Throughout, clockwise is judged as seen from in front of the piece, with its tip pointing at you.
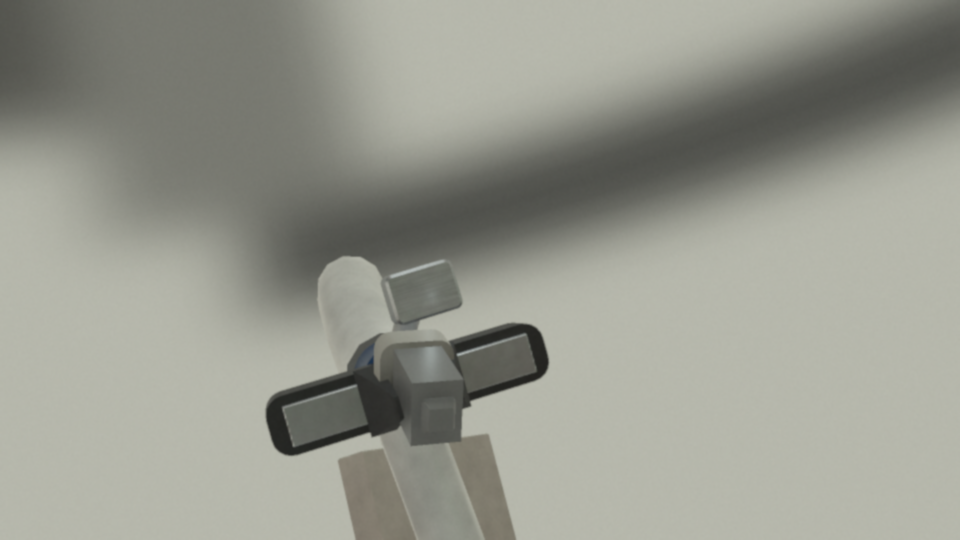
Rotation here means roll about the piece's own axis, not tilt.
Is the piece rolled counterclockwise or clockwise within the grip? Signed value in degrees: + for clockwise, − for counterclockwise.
14

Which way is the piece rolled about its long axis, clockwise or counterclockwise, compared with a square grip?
clockwise
